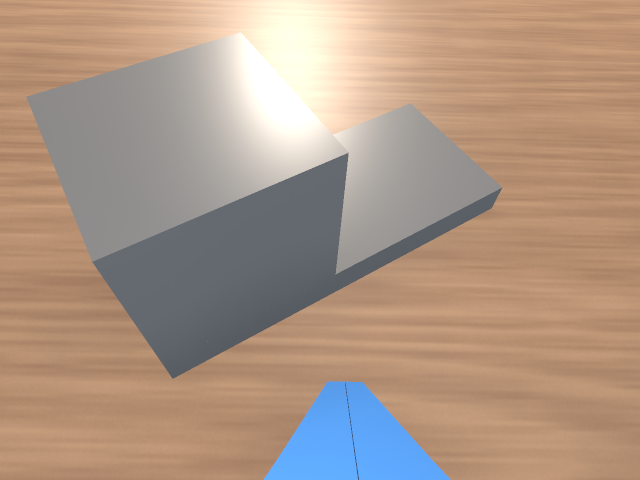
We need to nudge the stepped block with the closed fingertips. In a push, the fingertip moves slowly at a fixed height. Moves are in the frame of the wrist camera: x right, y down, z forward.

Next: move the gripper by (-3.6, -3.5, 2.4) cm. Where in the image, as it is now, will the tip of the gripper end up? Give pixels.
(229, 263)

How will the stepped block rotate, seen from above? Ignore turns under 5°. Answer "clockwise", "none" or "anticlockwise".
clockwise
